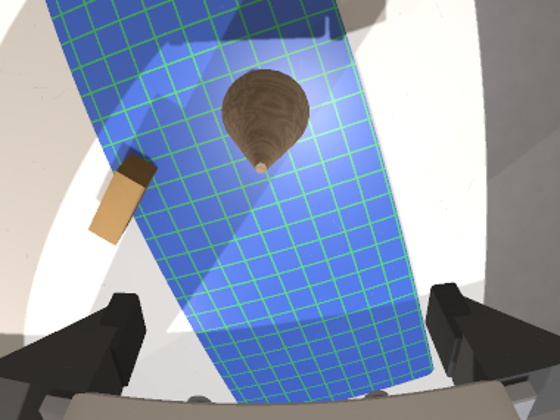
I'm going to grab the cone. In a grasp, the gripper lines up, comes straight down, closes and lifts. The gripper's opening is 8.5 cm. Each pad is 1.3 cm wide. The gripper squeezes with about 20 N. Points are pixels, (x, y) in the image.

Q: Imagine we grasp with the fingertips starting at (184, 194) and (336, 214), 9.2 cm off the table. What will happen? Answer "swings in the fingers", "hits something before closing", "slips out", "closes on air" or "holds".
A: closes on air
